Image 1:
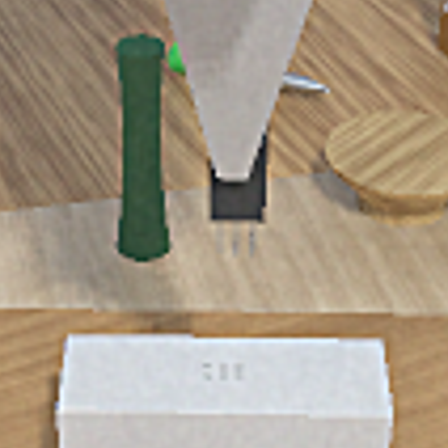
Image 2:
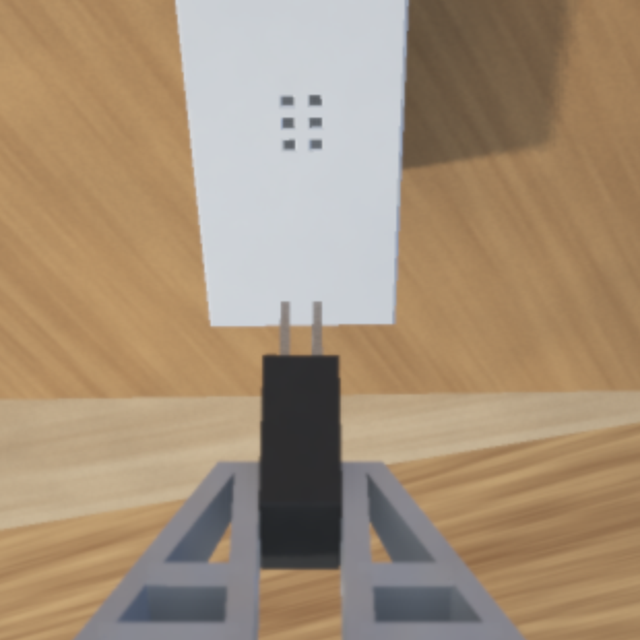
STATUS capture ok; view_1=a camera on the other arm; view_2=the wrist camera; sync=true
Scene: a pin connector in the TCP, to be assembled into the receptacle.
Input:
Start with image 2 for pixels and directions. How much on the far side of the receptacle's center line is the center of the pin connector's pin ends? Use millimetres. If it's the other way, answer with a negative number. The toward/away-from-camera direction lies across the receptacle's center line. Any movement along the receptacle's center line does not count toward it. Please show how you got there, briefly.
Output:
Image 2: leading end at (301, 326), receptacle at (302, 123)
Image 1: leading end at (235, 248), receptacle at (223, 370)
Let g be the gap along the axis, d the offset away from image 2's camera, and s the offset to the right in image 2
s ≈ 0.0 mm
In image 2 it looks 22.4 mm out along the axis: 0.61 g + 0.79 d = 22.4
In image 1 it looks 1.9 mm across the axis (right is positive): 1.0 d + 0.01 s = 1.9
Solving: g = 34.3 mm, d = 1.9 mm
=> 1.9
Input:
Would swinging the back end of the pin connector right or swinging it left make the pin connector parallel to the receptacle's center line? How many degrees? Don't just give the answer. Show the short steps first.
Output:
Leading end at (301, 326)
20 mm back along its center line: (300, 469)
If it were straight, that would be at (300, 469)
The difference has a component of 0.0 px left
At about 9.82 px/mm, that's 0.0 / 9.82 = 0.0 mm
Its back end leans asin(0.0 / 20) = 0° that way
=> 0°
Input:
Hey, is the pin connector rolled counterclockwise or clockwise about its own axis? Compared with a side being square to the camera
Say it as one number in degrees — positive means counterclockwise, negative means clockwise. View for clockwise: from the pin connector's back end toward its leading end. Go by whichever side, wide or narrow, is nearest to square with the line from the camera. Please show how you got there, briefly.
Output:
Across its leading end, its midline runs from (280, 326) to (321, 326)
Square to the camera, that would run from (280, 326) to (321, 326)
So it's rolled about 0°
=> 0
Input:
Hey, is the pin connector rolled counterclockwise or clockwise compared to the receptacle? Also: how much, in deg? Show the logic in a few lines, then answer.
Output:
Across its leading end, its midline runs from (280, 326) to (321, 326)
Matched to the receptacle, that would run from (280, 327) to (321, 326)
So it's rolled about 2° clockwise
=> 2° clockwise
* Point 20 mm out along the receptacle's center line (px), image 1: (225, 301)
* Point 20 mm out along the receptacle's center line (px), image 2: (301, 229)
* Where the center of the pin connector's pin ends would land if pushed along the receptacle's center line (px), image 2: (301, 135)
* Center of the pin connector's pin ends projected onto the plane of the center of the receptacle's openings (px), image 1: (231, 371)
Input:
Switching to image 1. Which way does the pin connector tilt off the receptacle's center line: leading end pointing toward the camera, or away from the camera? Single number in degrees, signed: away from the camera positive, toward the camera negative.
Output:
0
